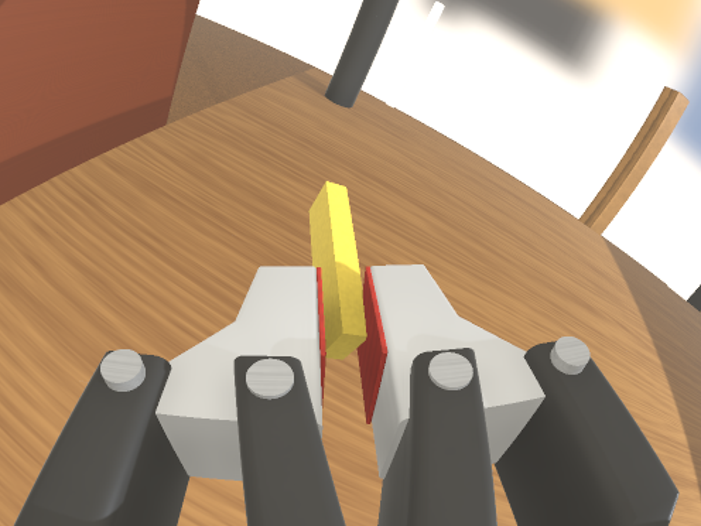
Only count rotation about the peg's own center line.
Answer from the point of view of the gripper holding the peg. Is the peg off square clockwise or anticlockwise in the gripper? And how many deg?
Clockwise, 21.8 degrees
